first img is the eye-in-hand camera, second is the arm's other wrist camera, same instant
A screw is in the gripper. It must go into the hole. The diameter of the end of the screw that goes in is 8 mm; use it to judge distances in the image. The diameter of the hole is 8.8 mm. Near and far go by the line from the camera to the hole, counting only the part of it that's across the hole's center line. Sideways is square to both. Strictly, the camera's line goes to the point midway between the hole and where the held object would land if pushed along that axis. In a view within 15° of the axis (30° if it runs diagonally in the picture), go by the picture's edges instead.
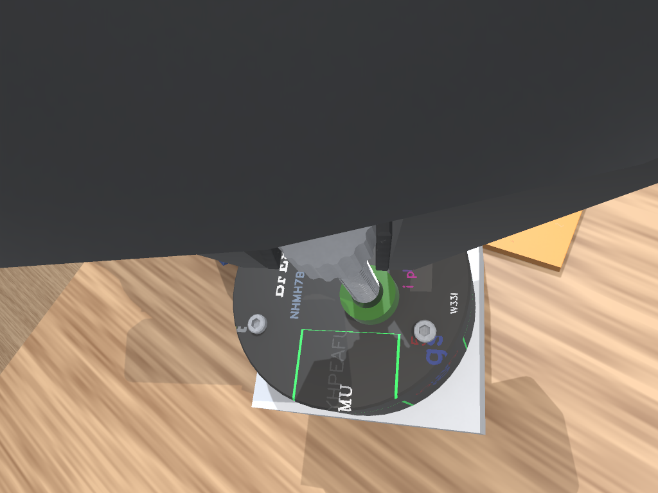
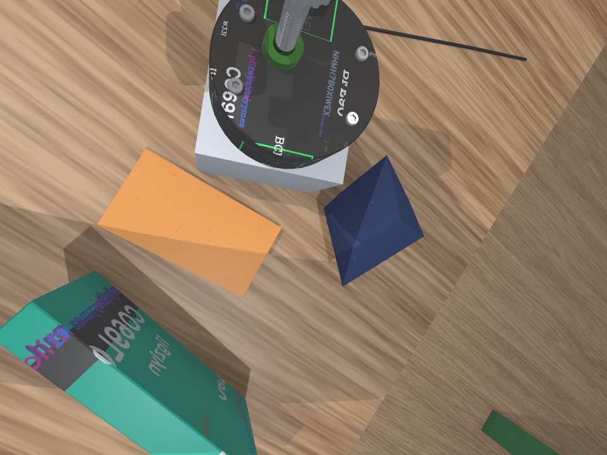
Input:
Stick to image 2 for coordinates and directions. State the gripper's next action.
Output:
Swing the screw's back end 3° to the right and 2° further from the camera, pivoting on its leading end. Then guide it straight in.
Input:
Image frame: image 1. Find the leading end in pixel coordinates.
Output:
[365, 289]
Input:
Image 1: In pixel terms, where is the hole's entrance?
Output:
[367, 292]
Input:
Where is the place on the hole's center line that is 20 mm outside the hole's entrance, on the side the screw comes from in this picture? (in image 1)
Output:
[345, 267]
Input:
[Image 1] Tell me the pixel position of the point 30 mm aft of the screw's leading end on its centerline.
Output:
[337, 244]
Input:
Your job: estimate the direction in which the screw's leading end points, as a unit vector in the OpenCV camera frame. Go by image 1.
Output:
[0.26, 0.39, 0.88]
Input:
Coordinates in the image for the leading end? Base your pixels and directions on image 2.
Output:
[285, 41]
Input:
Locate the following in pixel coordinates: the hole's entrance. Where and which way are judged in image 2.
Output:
[284, 43]
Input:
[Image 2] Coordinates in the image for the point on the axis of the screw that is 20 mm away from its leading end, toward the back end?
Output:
[296, 6]
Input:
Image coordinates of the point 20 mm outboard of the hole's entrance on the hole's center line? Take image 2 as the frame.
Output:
[299, 9]
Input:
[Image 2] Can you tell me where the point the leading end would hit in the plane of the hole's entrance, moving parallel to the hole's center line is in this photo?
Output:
[284, 44]
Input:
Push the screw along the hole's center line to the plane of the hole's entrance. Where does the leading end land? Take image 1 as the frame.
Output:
[367, 291]
